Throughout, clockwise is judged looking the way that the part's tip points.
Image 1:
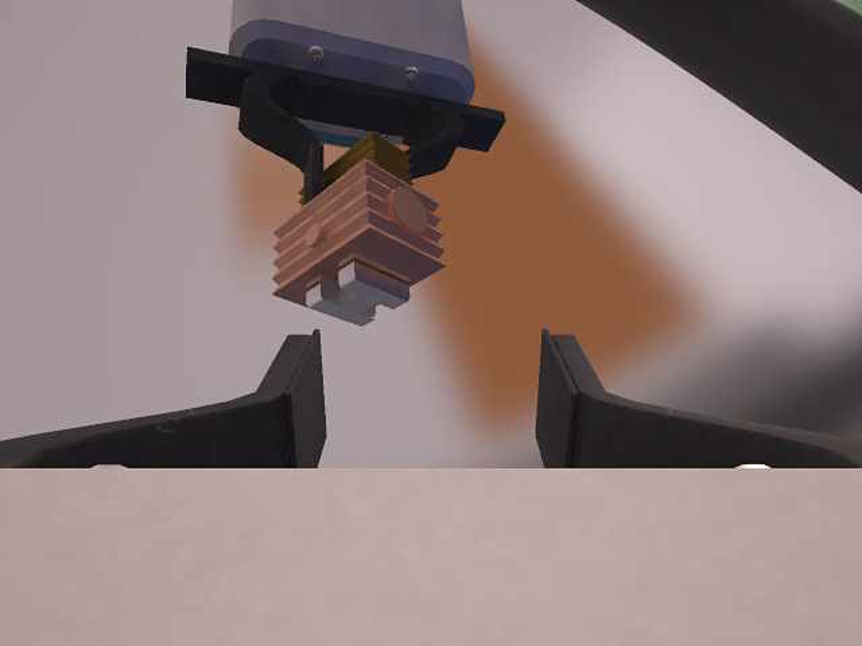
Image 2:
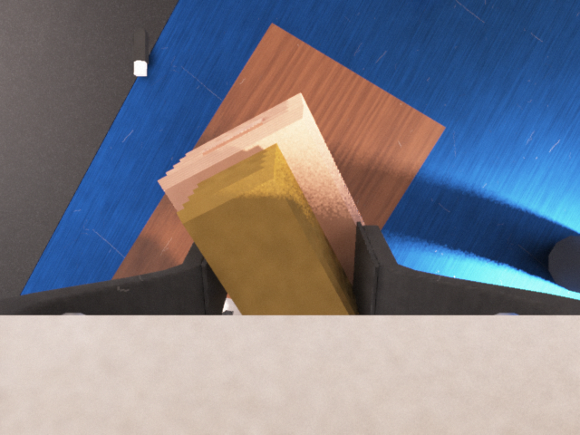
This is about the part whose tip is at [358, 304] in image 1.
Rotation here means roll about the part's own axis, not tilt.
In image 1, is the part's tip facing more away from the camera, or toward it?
Toward
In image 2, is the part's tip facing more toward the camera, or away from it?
Away
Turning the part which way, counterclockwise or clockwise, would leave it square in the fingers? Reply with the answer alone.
Clockwise
